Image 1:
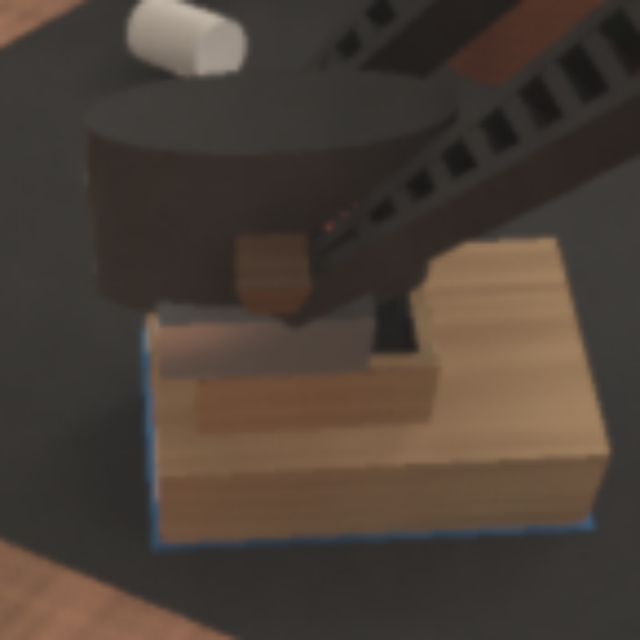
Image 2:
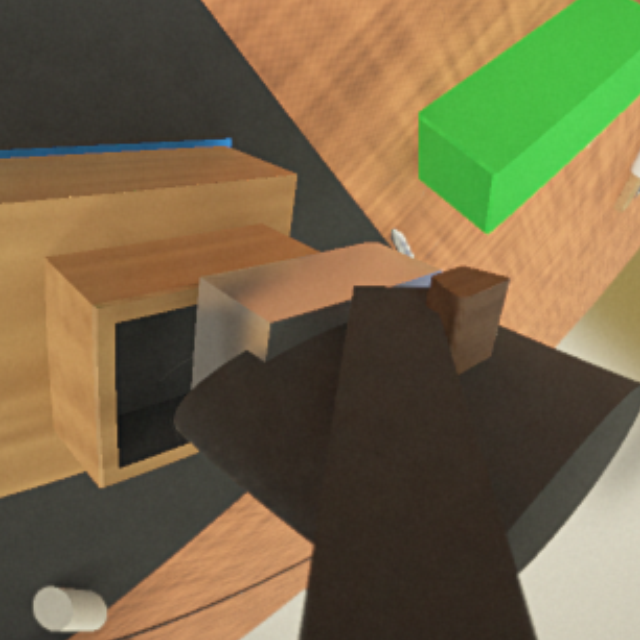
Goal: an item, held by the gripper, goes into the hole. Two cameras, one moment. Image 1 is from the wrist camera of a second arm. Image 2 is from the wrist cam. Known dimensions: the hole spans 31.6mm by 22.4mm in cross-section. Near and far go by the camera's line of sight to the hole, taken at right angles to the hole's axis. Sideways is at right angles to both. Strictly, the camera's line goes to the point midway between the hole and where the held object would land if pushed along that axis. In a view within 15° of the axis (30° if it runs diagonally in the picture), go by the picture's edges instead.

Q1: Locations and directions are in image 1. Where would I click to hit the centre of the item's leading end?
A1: (258, 323)

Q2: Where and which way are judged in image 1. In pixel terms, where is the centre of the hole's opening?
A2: (309, 303)

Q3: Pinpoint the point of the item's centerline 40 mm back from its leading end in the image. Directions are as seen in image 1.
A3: (268, 133)

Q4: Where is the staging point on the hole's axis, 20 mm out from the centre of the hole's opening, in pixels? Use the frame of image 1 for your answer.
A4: (317, 215)

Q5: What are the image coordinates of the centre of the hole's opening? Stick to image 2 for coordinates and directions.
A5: (217, 370)

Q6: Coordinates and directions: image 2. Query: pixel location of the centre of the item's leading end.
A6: (282, 328)

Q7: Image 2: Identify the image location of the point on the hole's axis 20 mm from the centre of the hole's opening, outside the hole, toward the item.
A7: (322, 446)

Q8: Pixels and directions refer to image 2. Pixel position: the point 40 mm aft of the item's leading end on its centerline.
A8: (540, 470)

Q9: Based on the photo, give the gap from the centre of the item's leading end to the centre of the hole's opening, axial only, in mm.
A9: 2.8 mm

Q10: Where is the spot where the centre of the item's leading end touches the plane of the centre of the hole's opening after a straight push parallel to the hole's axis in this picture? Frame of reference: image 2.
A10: (269, 319)

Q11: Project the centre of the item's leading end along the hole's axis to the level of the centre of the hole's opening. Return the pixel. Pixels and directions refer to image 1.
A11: (257, 334)

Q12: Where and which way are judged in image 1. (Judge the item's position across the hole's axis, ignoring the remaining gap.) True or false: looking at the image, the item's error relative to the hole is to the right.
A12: False

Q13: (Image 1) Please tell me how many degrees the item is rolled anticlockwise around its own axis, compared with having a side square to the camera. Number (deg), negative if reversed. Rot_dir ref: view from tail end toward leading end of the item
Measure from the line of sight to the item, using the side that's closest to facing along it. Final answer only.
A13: 6.0

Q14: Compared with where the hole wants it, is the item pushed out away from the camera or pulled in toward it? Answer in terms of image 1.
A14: Pulled in

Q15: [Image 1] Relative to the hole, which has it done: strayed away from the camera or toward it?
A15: toward

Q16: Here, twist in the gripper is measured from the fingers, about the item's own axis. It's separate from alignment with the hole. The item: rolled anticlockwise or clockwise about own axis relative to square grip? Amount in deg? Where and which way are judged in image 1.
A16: Clockwise, 13.4 deg

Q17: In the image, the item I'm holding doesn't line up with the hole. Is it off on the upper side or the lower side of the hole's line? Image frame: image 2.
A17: upper
